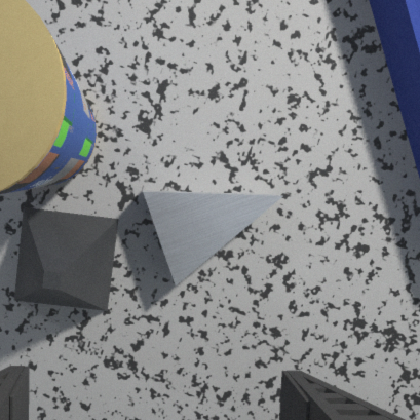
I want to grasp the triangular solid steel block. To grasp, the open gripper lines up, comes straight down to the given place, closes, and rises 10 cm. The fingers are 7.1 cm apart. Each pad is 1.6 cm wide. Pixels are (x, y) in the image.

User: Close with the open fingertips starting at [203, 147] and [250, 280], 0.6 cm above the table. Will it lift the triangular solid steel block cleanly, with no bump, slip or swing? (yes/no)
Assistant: yes
